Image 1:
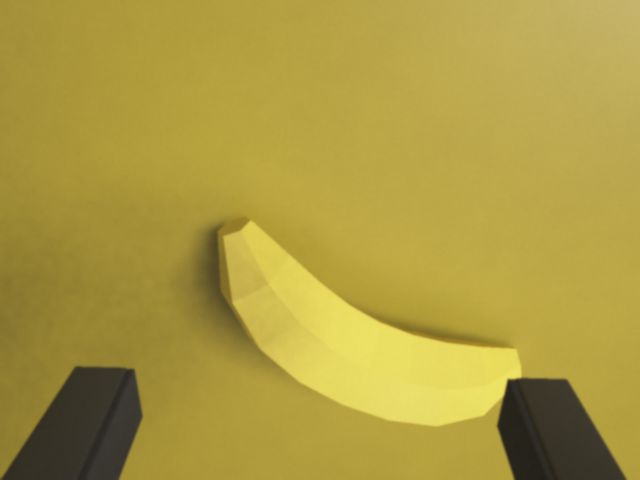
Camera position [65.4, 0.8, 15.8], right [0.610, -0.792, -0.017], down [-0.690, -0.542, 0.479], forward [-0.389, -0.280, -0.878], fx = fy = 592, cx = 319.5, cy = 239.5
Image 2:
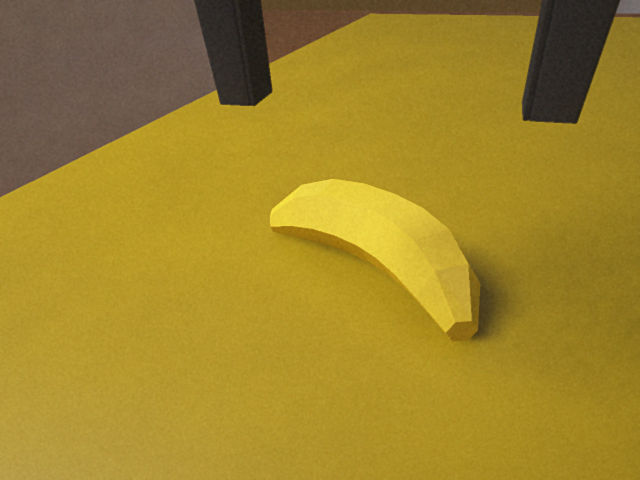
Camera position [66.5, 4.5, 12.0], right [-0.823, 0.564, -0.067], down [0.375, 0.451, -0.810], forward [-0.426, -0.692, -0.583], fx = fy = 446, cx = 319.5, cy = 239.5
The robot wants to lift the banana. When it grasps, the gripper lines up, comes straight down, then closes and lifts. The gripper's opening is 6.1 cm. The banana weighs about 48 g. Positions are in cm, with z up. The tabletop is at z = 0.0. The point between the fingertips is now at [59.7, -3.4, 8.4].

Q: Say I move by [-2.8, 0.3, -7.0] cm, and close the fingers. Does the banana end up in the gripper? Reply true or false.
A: false
